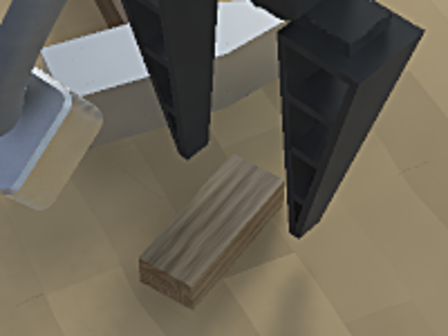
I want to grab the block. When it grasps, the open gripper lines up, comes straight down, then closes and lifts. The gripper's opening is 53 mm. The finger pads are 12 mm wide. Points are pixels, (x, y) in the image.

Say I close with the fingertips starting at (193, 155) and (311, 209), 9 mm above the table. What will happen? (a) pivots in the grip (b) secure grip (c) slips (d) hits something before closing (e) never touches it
b
